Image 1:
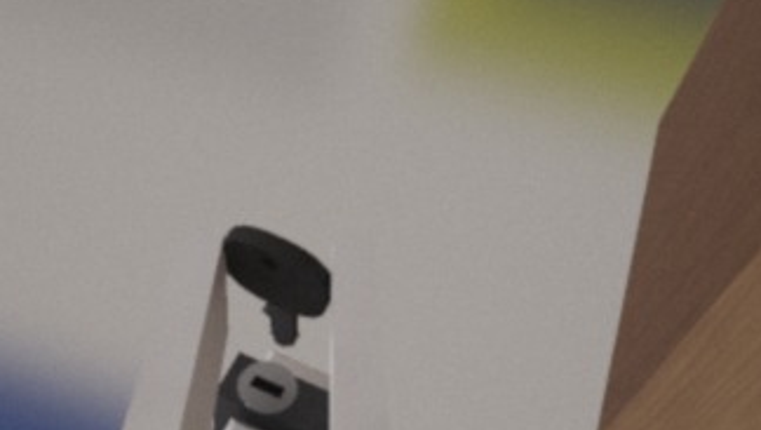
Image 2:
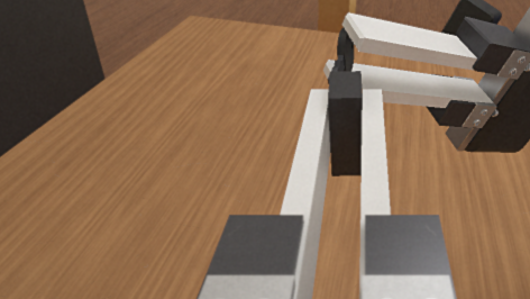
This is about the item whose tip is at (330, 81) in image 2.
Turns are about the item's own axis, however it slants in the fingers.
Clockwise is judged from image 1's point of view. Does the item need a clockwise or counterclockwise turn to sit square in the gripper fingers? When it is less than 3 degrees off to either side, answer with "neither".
counterclockwise
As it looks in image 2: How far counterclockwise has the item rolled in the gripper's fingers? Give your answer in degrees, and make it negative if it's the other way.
26
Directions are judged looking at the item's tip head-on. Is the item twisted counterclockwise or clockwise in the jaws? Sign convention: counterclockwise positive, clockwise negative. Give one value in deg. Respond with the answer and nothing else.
26
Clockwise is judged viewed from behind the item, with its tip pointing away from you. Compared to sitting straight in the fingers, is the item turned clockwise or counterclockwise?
clockwise
